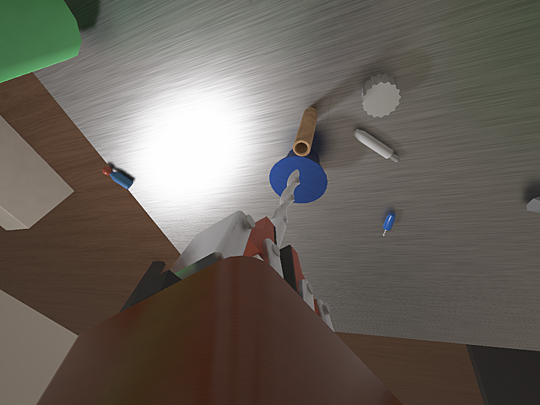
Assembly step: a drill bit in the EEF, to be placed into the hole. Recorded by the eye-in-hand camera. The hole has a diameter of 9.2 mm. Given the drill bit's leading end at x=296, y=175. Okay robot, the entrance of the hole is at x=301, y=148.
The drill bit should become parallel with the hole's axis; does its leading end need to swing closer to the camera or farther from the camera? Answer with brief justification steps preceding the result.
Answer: Leading end at x=296, y=175
50 mm back along its center line: x=281, y=216
If it were straight, that would be at x=282, y=228
The difference has a component of 10.4 px closer to the camera
At about 1.25 px/mm, that's 10.4 / 1.25 = 8.3 mm
Its back end leans asin(8.3 / 50) = 10° that way, so its leading end points farther from the camera
Final answer: closer
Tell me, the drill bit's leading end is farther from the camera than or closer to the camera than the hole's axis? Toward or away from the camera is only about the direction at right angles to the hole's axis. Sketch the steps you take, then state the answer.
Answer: Leading end at x=296, y=175, hole at x=301, y=148
Gap along the axis ≈ 29.2 mm
Pushed straight in, it lands at x=302, y=152
Its miss has a component of 4.1 px farther from the camera
Scale that way ≈ 1.15 px/mm
Offset = 4.1 / 1.15 = 3.6 mm
Final answer: farther
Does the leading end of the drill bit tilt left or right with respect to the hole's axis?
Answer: right
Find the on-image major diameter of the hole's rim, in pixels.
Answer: 12 px
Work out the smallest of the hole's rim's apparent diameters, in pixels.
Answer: 11 px
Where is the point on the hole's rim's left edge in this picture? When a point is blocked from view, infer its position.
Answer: x=295, y=147
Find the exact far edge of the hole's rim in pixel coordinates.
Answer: x=300, y=153
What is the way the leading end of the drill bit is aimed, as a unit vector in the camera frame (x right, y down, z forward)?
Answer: [0.25, -0.52, 0.82]
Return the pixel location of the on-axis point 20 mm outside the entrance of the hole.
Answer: x=297, y=163
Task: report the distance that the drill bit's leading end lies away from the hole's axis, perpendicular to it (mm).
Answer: 3.8 mm
